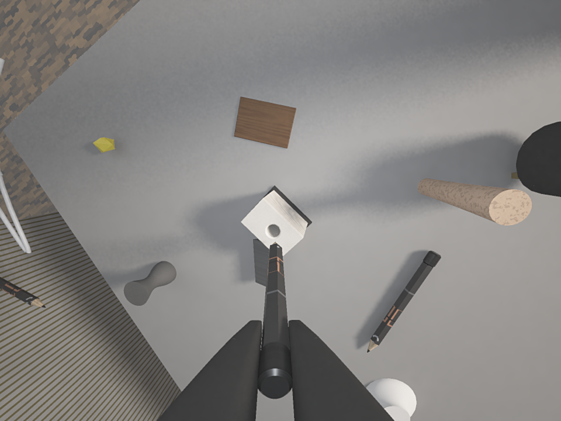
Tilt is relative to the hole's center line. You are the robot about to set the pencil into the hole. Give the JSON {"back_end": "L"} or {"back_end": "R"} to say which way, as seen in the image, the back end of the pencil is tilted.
{"back_end": "R"}
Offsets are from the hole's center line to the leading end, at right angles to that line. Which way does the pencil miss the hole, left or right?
right
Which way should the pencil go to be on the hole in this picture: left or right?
left
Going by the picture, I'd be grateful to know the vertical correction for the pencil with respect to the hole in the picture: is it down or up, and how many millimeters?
Up, 6.5 mm
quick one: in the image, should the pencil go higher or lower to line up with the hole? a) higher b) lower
a
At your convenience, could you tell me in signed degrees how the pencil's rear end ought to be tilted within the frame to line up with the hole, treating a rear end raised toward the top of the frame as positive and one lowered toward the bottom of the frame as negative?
-4°
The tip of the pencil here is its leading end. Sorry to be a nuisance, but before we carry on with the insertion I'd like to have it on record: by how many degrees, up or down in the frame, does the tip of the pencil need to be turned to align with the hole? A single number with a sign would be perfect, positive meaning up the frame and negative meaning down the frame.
+4°
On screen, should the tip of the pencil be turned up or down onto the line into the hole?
up
